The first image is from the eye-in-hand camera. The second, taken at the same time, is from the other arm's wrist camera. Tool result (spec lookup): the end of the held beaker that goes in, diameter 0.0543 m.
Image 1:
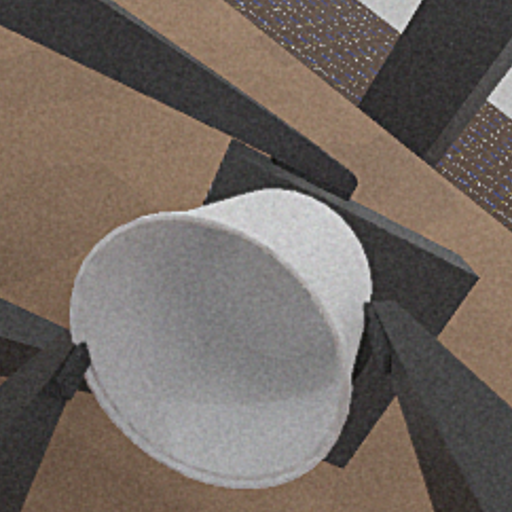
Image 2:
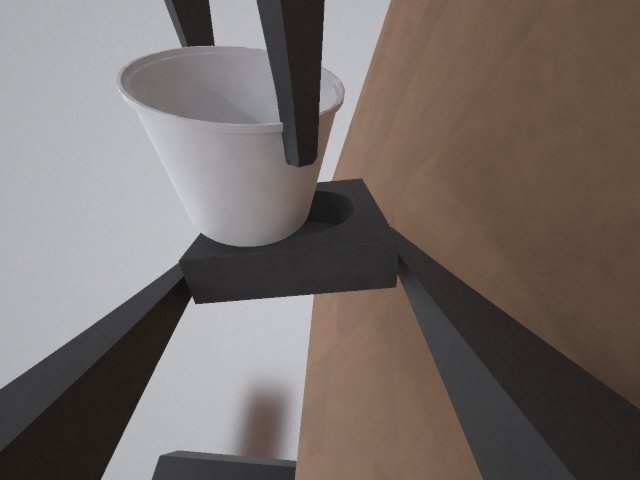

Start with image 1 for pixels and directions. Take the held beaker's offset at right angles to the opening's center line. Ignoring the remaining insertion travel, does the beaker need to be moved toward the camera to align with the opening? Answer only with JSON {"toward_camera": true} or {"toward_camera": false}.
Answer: {"toward_camera": false}
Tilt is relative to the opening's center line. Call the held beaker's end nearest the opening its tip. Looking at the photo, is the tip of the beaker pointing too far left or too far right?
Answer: It's pointing too far right.
